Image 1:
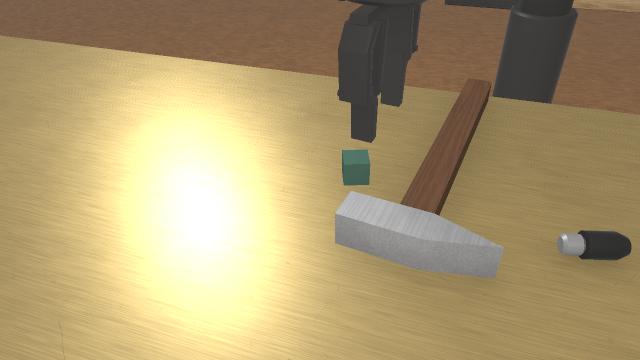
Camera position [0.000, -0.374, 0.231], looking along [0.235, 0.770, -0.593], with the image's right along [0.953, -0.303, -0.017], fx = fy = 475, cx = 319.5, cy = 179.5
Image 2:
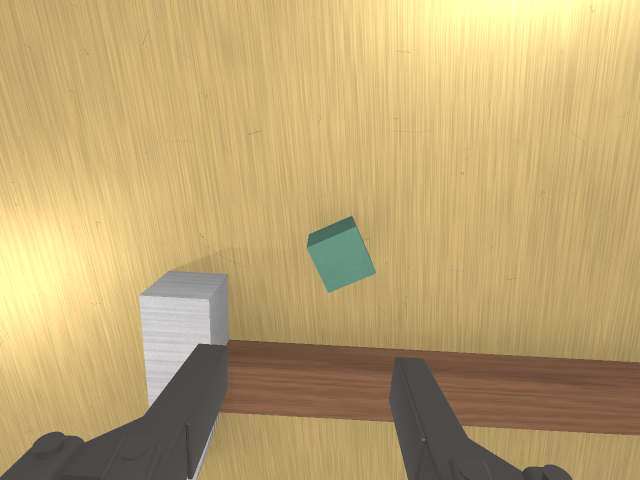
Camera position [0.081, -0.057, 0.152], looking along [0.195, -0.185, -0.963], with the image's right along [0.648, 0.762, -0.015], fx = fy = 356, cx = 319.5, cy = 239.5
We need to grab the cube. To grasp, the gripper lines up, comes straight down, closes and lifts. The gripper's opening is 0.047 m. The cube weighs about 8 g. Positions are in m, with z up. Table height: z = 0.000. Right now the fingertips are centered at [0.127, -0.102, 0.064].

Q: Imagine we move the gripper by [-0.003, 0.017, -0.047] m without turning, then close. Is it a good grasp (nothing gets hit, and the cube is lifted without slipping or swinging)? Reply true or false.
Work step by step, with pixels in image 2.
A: Open fingertips: [284, 268] and [400, 276]
Their height above the table: 0.017 m
Way in: clear.
The fingers overlap it by 0.004 m from their tips.
Width at the pads: 0.025 m
Once gripped, the pads press on it about 10° from head-on.
Weight: about 8 g
Center of mass: [340, 252], 0.005 m horizontally from the middle of where it's gripped
The pads can hold that.
Answer: true
